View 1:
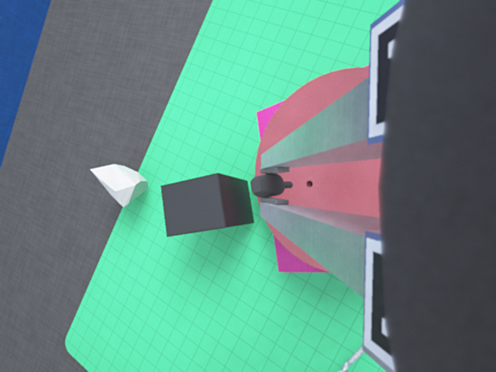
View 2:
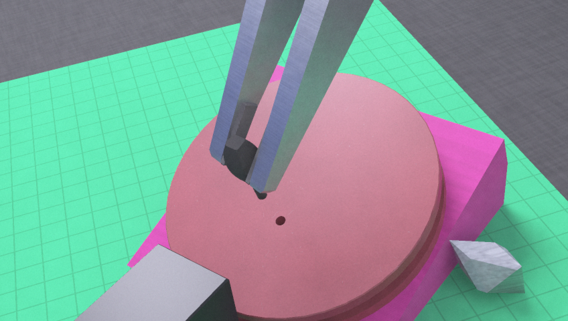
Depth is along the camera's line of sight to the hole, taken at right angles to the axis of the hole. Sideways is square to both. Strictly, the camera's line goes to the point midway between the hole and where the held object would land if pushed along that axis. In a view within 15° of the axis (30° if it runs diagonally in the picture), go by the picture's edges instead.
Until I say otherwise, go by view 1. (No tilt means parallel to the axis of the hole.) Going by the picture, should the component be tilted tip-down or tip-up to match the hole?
tip-down
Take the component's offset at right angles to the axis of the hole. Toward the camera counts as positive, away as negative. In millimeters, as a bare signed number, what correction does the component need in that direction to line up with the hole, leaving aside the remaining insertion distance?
0.7
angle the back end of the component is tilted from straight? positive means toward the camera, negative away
+4°
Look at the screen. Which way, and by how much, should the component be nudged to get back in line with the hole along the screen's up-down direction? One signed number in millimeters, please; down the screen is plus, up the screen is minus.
-0.9 mm
